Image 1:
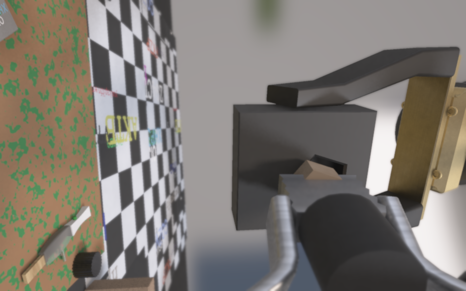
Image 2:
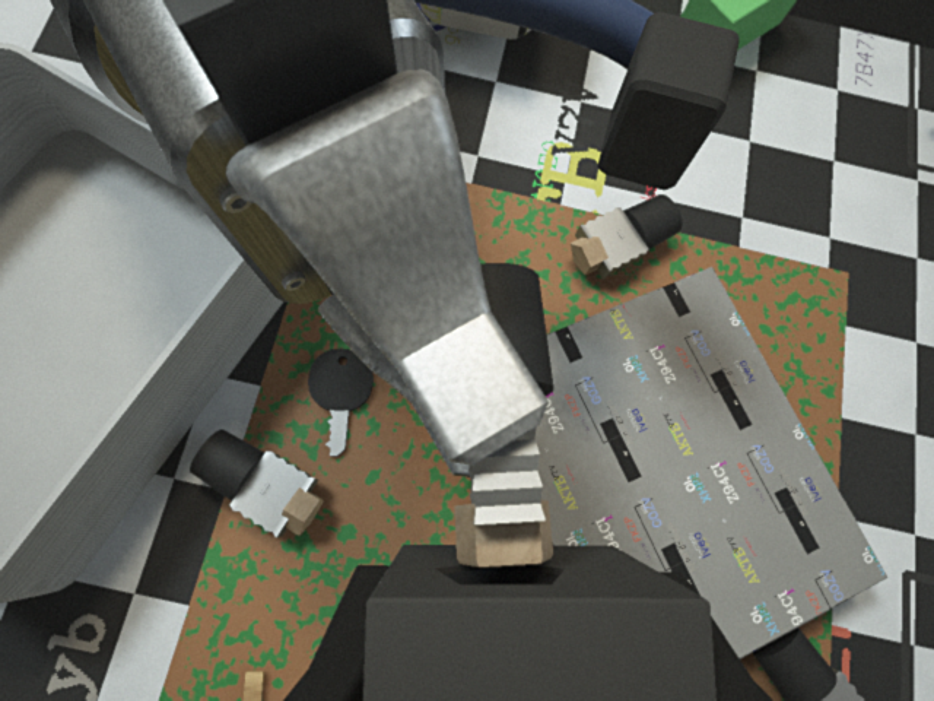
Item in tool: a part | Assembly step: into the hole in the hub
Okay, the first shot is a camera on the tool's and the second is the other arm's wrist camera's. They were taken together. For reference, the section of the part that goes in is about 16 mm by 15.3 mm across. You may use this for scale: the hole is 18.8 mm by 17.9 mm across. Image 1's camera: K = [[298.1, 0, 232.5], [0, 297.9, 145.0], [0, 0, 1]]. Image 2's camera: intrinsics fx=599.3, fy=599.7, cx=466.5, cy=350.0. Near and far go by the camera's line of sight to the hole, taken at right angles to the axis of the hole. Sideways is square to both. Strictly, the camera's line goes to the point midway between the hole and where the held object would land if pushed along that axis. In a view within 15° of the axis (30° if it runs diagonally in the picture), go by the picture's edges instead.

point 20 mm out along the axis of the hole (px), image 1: [348, 209]
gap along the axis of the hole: 0.9 mm
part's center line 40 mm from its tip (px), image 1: [359, 261]
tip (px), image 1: [311, 180]
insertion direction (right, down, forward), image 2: [0.00, 0.98, -0.17]
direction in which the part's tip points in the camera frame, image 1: [-0.02, -0.34, 0.94]
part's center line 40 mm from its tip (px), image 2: [490, 326]

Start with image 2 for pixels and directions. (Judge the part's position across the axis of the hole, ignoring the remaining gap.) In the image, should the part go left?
Yes
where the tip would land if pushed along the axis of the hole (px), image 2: [506, 567]
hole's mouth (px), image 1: [321, 182]
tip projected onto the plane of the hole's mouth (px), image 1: [310, 179]
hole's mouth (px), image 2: [501, 572]
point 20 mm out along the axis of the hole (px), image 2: [500, 441]

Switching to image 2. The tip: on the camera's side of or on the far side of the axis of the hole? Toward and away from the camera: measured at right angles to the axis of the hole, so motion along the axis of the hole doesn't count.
far side

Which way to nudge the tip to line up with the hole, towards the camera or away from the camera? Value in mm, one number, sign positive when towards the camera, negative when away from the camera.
+4.3

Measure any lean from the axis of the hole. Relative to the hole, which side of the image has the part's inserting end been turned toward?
Right

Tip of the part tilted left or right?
Right
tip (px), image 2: [506, 561]

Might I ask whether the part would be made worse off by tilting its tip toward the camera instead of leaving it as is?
Yes
